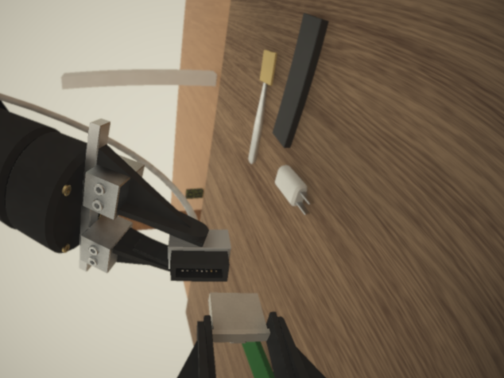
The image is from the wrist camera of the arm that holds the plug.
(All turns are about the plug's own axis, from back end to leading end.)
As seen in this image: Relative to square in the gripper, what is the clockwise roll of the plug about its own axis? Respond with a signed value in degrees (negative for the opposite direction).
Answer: 4
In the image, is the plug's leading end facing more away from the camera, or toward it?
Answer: Away
